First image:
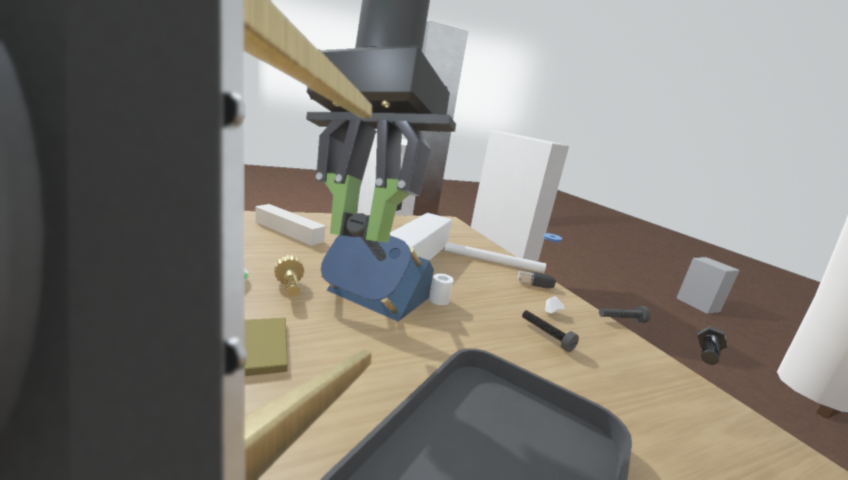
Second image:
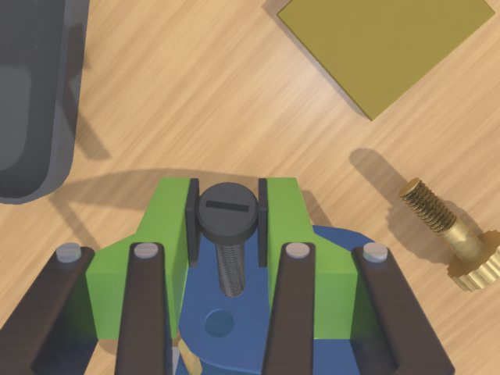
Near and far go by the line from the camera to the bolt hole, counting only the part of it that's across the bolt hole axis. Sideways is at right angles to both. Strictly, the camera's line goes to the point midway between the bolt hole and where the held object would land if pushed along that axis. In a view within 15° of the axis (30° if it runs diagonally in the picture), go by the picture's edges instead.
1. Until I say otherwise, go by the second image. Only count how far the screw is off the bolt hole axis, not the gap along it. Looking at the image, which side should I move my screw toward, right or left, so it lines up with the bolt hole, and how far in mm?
Left, 5.8 mm
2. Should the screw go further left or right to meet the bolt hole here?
left
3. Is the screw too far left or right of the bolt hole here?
right
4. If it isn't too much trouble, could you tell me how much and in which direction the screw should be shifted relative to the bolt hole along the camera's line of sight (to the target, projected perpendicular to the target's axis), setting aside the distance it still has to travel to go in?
7.5 mm toward the camera
